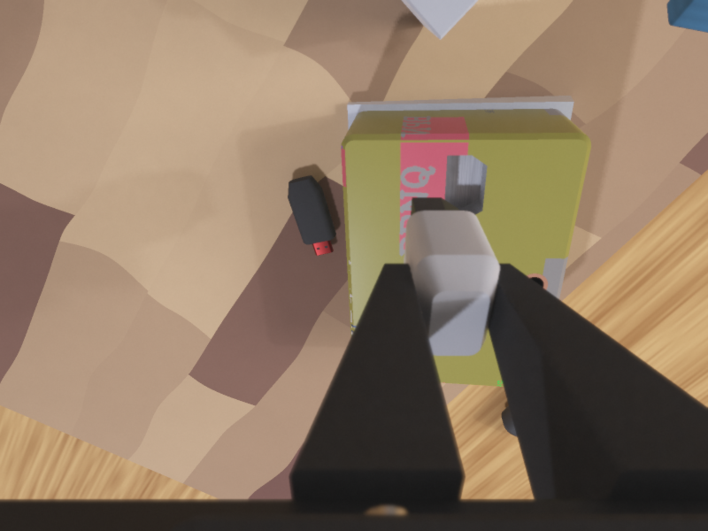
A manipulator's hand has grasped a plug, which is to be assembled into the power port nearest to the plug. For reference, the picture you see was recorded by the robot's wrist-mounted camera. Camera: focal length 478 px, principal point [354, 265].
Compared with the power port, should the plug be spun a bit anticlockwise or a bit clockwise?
anticlockwise
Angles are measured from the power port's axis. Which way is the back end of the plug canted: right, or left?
It's canted right.
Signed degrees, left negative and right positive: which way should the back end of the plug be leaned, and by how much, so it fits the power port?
-7°
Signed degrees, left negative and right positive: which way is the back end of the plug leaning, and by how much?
+7°
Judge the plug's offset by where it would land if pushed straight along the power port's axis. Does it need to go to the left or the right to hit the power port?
right
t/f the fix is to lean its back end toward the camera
true
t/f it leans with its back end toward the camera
false
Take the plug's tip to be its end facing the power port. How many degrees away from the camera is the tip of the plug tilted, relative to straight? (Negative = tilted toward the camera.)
-4°
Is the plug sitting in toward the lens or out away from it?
in
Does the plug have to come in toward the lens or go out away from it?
out
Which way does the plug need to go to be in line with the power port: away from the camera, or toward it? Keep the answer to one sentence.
It needs to go away from the camera.
